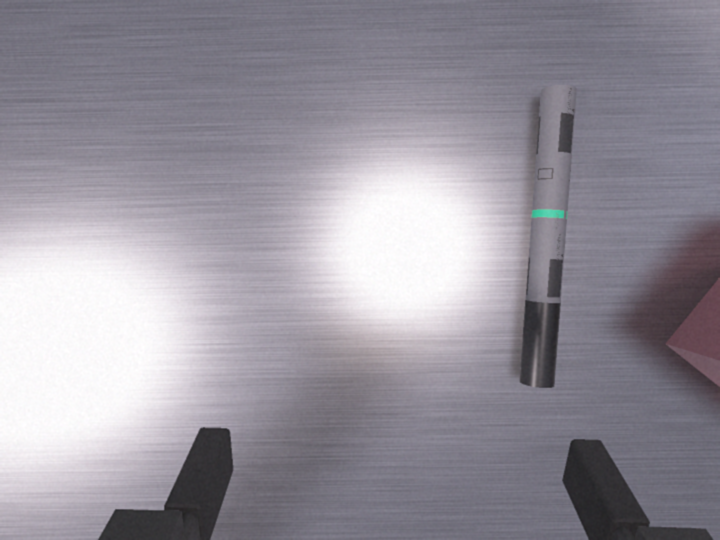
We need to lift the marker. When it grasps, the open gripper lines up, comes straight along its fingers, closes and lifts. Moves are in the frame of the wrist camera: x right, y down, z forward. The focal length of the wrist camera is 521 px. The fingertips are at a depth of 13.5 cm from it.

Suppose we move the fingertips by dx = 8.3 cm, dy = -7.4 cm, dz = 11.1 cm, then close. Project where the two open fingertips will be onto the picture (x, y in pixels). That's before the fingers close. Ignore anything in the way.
(466, 211) and (649, 216)

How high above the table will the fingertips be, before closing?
1.0 cm

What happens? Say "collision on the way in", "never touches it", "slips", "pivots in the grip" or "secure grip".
secure grip

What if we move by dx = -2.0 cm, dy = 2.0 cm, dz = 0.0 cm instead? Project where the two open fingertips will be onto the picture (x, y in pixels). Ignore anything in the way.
(153, 527) and (486, 538)

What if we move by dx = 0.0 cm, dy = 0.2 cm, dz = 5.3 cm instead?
(268, 404) and (507, 411)

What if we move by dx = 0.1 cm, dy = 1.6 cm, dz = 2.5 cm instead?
(255, 475) and (536, 484)

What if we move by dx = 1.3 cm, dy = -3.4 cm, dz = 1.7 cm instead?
(290, 314) and (585, 323)
